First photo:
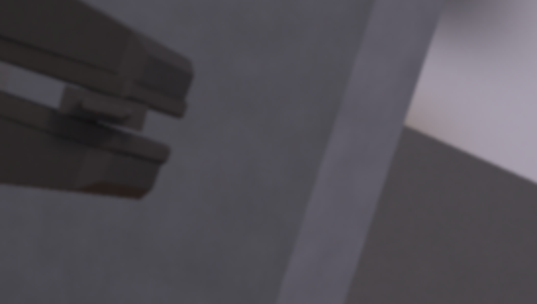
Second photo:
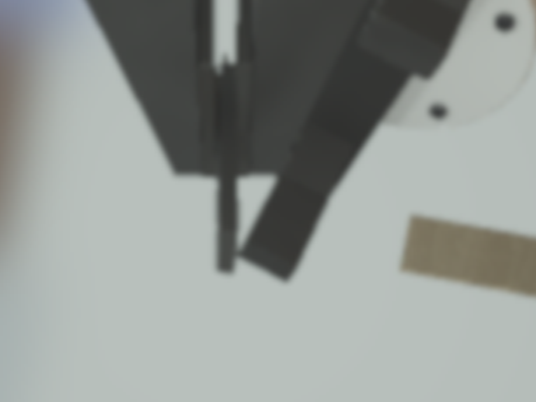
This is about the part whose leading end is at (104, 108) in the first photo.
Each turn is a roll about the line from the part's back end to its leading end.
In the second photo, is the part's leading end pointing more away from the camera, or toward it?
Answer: away
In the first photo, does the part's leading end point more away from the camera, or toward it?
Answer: toward
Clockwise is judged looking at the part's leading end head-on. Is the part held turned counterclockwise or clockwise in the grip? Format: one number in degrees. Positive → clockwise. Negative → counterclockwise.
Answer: -4
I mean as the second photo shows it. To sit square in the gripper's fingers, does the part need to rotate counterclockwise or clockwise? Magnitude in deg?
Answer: counterclockwise, 4°
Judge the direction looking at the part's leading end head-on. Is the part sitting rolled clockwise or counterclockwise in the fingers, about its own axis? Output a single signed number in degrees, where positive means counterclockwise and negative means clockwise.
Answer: 4
